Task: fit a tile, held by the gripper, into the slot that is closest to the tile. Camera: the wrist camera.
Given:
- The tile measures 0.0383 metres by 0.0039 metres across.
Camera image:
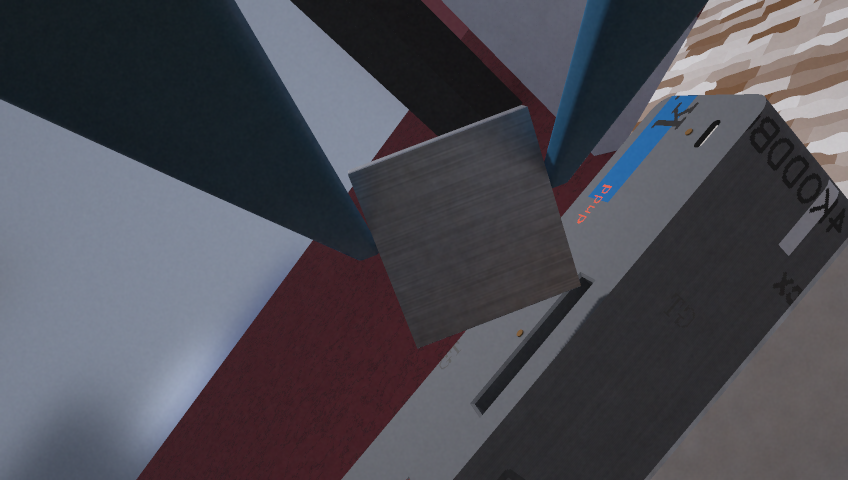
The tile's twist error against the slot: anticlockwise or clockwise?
The twist error is clockwise.

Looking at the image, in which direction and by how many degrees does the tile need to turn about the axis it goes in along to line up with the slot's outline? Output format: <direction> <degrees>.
counterclockwise 8

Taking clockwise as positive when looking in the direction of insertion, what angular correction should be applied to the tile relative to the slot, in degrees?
-8°

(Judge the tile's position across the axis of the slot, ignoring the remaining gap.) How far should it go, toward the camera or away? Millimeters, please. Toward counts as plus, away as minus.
-5.7 mm

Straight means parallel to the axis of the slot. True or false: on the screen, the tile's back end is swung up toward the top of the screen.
True

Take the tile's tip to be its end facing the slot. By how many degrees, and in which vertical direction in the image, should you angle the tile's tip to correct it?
28° up

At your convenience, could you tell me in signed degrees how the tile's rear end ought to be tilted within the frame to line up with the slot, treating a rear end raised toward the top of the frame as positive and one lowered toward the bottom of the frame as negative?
-28°
